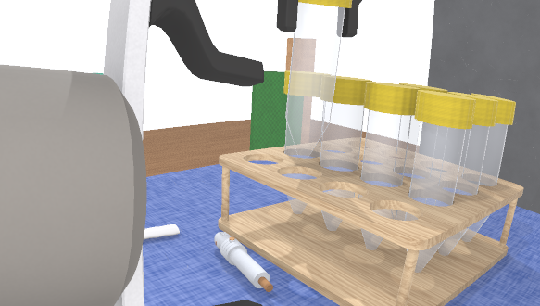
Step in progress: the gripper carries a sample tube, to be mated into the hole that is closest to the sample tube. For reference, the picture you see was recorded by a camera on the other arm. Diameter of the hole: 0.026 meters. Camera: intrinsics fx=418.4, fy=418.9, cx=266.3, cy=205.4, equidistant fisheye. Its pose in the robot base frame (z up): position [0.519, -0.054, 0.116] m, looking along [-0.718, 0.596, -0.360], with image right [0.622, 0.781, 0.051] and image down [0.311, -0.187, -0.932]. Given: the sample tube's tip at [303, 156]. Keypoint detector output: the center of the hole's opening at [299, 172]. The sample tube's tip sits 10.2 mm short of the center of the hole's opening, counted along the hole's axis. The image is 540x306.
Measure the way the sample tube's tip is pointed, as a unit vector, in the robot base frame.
[-0.13, 0.07, -0.99]
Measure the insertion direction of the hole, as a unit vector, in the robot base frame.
[0.00, 0.00, -1.00]
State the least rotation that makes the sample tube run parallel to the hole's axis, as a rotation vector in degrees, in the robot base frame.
[-4, -8, 0]
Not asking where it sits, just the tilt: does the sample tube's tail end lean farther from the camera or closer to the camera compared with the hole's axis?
Closer
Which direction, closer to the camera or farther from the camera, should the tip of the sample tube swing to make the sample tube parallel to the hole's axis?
Closer
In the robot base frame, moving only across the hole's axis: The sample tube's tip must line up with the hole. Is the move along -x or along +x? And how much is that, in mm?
-x, 2.2 mm
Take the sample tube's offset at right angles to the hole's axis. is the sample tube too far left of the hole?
no
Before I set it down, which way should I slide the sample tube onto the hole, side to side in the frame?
Left
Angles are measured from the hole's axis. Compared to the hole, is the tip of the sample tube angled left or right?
Left.
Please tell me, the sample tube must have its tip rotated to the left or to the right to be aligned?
To the right.
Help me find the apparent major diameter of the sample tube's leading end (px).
11 px
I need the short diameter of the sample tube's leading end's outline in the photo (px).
4 px
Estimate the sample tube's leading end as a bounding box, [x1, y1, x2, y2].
[297, 154, 308, 158]
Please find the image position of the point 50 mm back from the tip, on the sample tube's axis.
[313, 68]
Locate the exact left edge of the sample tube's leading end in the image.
[297, 155]
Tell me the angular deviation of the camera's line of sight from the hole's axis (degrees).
73.8°
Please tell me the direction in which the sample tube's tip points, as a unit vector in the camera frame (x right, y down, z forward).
[-0.08, 0.87, 0.49]
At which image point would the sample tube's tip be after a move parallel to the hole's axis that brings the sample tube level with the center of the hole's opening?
[301, 173]
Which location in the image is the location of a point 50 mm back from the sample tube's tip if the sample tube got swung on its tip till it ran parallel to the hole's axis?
[309, 67]
